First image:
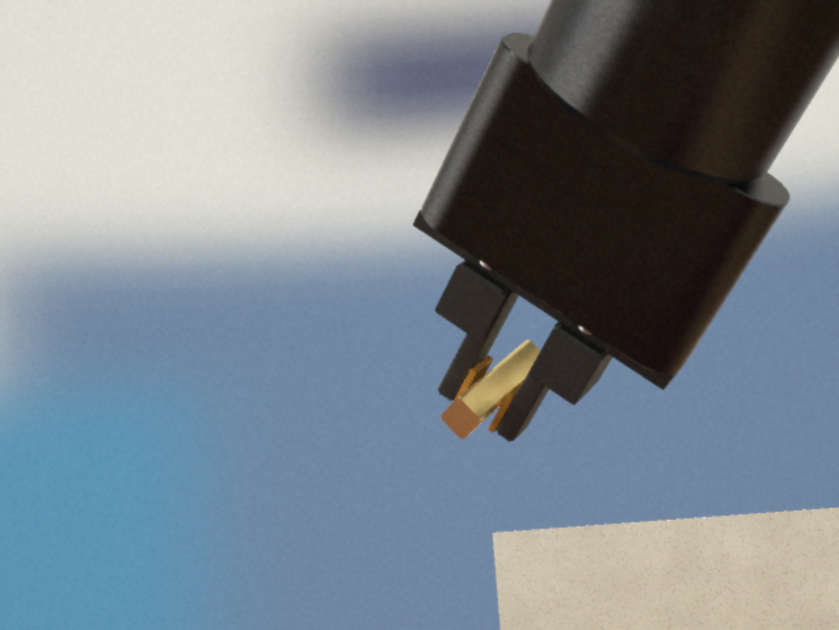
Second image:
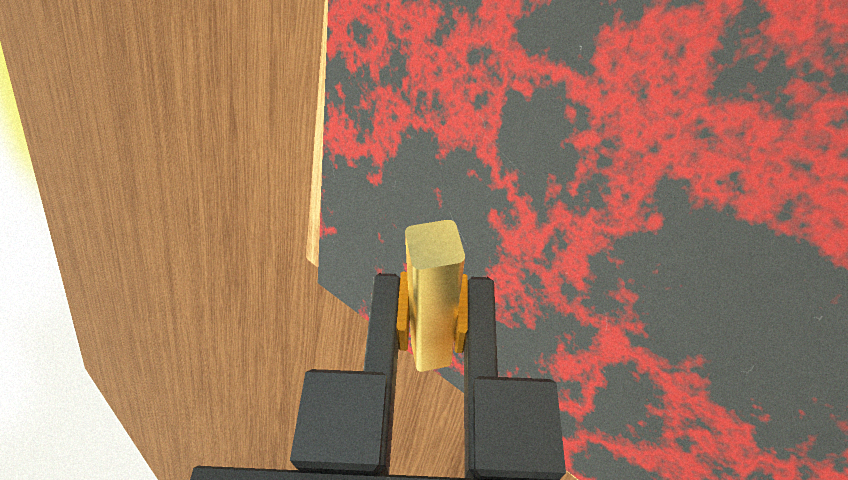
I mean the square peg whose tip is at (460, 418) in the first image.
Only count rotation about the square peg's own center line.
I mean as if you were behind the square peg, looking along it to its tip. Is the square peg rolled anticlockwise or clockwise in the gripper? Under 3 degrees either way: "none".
anticlockwise
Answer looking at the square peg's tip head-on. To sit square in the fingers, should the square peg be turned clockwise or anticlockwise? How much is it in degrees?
14 degrees anticlockwise
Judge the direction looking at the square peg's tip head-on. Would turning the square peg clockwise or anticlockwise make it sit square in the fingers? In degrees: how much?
14 degrees anticlockwise
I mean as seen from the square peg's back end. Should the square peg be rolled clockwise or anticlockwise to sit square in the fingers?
clockwise
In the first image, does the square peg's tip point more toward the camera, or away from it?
toward
